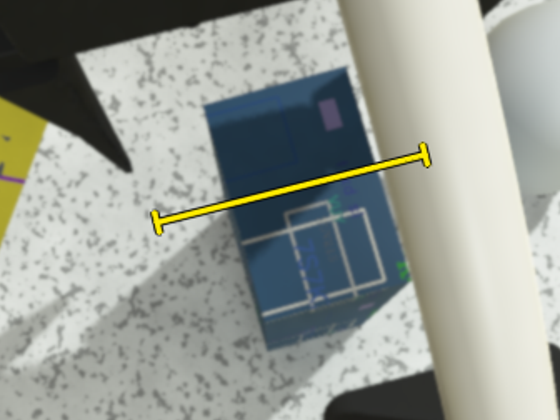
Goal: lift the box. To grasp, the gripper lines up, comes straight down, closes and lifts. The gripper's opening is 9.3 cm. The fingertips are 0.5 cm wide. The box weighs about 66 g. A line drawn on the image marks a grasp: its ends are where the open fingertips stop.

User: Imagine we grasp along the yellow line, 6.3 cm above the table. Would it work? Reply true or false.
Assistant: true
